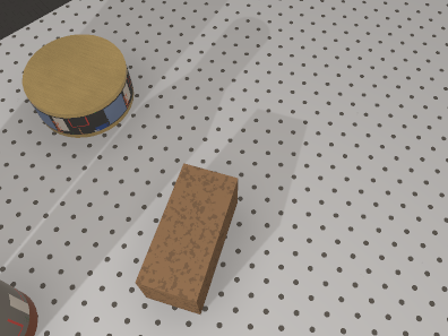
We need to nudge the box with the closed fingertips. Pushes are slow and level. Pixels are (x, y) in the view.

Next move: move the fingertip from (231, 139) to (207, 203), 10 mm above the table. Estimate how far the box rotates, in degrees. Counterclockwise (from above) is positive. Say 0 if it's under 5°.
0
